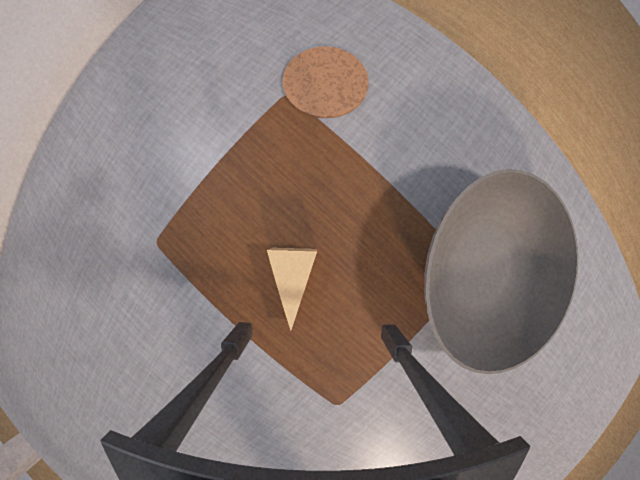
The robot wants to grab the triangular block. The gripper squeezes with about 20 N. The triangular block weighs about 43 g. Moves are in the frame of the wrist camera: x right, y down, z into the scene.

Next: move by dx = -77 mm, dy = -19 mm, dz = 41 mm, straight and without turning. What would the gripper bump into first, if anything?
Nothing

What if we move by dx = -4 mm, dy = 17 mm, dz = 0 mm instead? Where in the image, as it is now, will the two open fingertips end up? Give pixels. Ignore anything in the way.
(247, 353) and (372, 356)

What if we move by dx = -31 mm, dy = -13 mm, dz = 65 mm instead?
(234, 290) and (328, 293)

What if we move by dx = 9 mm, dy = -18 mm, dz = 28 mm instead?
(273, 293) and (386, 294)

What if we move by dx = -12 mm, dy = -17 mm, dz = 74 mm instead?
(258, 284) and (350, 286)

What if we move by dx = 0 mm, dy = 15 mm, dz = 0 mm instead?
(253, 351) and (379, 353)

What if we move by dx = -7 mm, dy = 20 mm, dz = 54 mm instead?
(260, 332) and (357, 334)

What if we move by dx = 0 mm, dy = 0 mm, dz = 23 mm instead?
(260, 320) and (374, 322)
